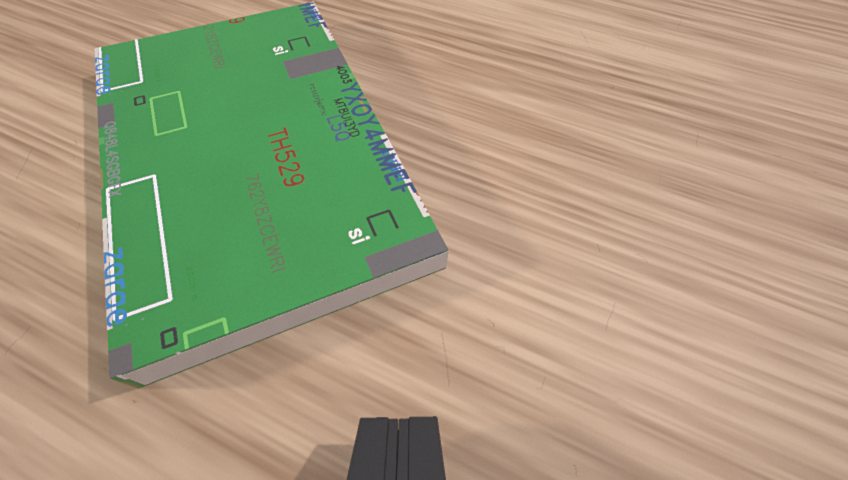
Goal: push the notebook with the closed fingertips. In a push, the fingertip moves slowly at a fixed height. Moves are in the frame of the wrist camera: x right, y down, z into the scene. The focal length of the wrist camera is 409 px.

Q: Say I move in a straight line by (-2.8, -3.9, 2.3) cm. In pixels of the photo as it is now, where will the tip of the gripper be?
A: (306, 263)

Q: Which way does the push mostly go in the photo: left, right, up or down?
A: up

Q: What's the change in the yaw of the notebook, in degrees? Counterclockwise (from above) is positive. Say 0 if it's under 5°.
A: 0

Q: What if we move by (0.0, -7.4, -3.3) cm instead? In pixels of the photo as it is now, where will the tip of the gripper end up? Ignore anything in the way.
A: (385, 48)

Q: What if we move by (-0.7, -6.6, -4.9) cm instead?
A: (311, 55)

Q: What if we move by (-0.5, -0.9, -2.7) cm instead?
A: (360, 464)

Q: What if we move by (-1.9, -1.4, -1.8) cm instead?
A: (287, 413)
